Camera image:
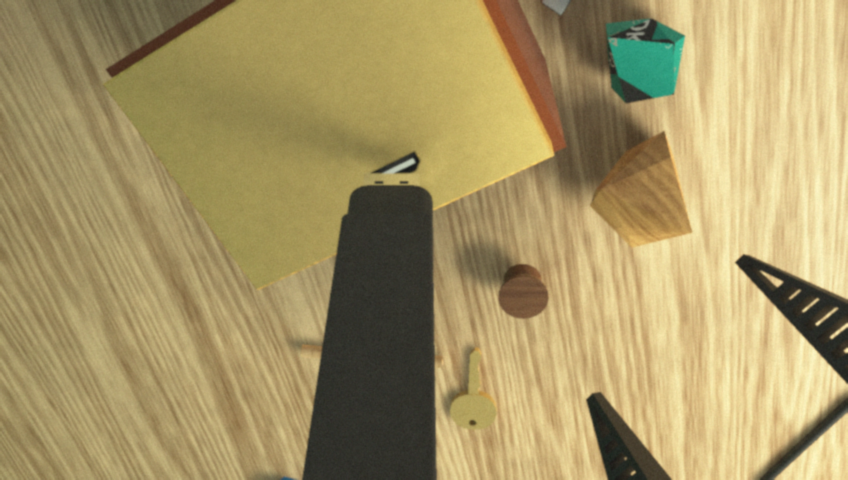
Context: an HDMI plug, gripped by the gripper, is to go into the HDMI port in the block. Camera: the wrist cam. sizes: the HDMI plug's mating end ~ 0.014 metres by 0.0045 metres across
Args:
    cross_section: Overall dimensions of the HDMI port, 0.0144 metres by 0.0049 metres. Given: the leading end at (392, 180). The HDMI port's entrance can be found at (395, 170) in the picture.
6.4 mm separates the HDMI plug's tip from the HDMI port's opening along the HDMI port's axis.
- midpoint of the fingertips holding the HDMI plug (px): (388, 241)
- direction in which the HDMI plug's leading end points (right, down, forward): [0.00, -0.63, 0.77]
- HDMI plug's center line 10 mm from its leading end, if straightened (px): (386, 196)
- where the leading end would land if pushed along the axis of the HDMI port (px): (395, 170)
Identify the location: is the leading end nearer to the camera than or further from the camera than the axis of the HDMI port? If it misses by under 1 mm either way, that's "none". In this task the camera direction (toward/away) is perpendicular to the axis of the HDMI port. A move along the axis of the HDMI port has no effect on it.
none
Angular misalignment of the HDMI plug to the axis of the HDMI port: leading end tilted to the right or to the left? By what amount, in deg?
9° left
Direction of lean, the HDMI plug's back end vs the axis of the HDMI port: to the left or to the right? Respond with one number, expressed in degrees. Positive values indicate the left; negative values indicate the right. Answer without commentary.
-9
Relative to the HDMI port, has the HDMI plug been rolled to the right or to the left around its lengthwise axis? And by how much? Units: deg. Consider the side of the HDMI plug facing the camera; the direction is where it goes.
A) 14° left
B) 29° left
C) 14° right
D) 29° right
D
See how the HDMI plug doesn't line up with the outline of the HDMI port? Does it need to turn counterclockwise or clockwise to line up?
counterclockwise
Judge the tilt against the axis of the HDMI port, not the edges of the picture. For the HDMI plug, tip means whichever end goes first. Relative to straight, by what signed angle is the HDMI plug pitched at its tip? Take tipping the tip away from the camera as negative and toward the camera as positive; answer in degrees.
+9°
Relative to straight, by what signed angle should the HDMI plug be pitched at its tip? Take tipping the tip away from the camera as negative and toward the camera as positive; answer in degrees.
-9°
